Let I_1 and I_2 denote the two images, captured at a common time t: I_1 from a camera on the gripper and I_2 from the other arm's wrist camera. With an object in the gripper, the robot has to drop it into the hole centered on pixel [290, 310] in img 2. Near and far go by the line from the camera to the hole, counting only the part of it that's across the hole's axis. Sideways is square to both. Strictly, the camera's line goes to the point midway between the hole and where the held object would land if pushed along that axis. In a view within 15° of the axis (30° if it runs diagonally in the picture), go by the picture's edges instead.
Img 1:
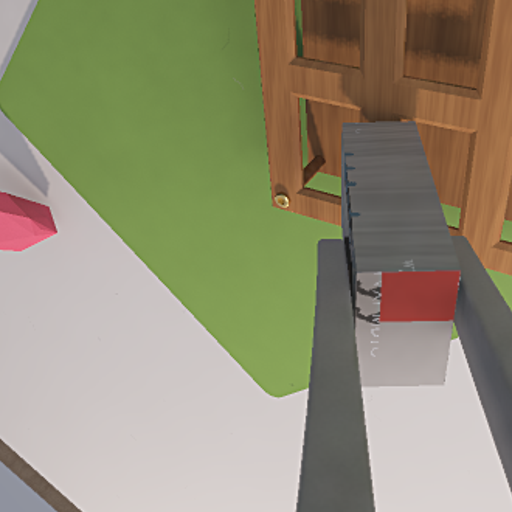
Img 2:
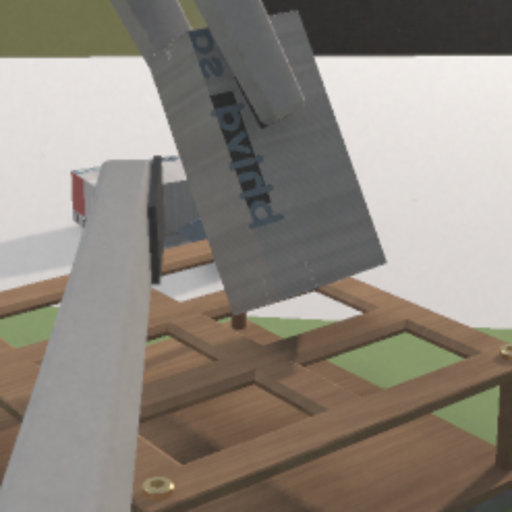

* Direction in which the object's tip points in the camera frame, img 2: [0.32, 0.94, -0.12]
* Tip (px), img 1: (376, 174)
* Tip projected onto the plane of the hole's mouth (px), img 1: (390, 157)
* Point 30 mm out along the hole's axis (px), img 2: (291, 201)
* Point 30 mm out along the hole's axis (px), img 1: (391, 231)
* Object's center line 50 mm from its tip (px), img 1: (394, 278)
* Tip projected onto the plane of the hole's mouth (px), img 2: (310, 330)
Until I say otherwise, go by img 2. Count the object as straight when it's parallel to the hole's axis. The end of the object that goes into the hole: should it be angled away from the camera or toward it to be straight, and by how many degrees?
Away from the camera, 21°
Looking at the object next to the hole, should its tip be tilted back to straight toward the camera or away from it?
Its tip should be tilted back away from the camera.
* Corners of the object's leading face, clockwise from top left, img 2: (233, 316), (337, 279), (387, 263), (280, 301)
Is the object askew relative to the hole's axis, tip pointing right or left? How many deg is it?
Right, 20°
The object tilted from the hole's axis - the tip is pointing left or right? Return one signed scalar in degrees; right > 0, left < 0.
20
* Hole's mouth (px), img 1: (428, 178)
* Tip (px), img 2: (310, 289)
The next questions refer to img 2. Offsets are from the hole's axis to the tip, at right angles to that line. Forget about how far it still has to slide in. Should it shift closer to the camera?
No
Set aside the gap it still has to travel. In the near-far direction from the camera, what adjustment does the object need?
Move it farther from the camera.
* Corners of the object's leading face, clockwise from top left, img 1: (341, 122), (415, 121), (407, 220), (341, 221)
